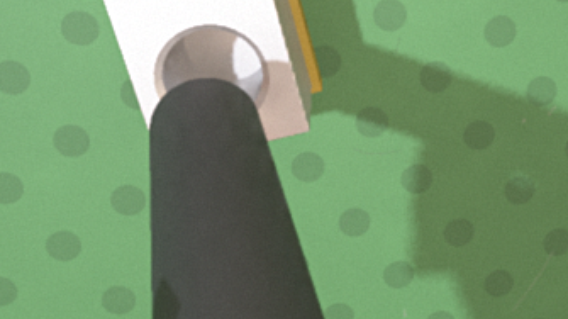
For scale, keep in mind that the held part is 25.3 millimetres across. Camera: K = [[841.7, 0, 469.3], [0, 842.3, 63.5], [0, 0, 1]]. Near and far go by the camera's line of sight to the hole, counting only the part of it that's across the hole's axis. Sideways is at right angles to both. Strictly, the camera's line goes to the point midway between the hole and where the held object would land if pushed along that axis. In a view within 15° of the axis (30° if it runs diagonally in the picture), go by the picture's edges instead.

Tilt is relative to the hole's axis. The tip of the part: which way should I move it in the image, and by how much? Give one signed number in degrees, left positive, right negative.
-10.9°

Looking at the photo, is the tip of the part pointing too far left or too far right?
It's pointing too far left.
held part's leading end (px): (205, 127)
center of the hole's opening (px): (211, 78)
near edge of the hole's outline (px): (229, 34)
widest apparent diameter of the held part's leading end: 111 px
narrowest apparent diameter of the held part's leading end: 97 px
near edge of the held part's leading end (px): (224, 80)
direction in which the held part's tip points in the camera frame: [-0.34, -0.32, 0.88]
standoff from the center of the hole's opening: 33.1 mm
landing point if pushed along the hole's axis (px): (221, 85)
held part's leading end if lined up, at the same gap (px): (194, 119)
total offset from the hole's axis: 3.2 mm
